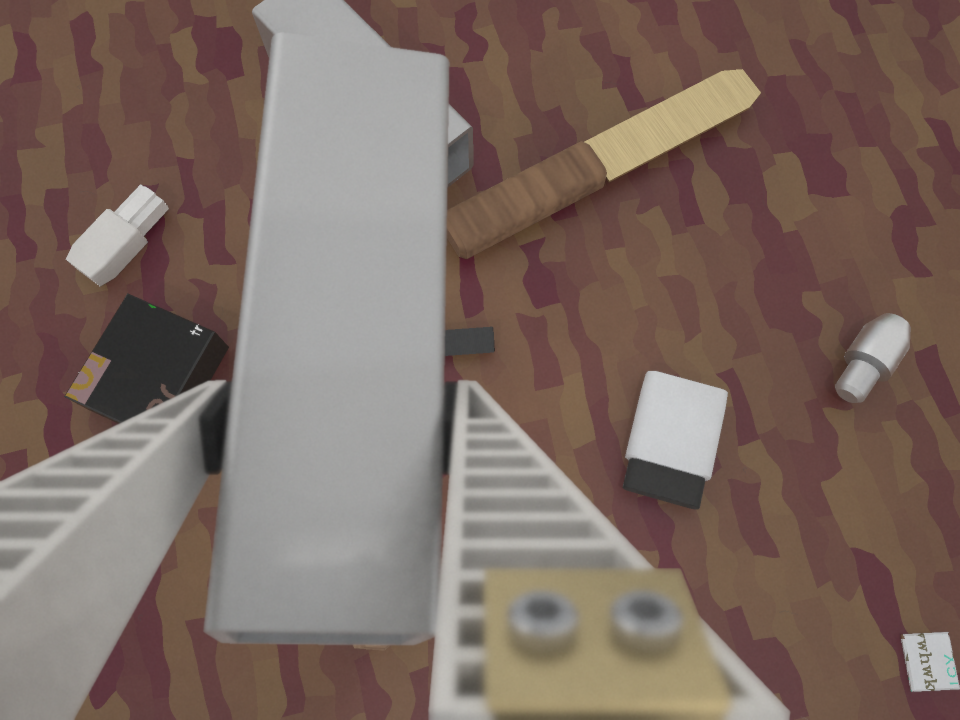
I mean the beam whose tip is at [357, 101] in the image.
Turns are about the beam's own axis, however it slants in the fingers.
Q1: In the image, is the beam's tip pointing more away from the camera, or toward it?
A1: away
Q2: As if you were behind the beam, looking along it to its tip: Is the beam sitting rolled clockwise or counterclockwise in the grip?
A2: clockwise
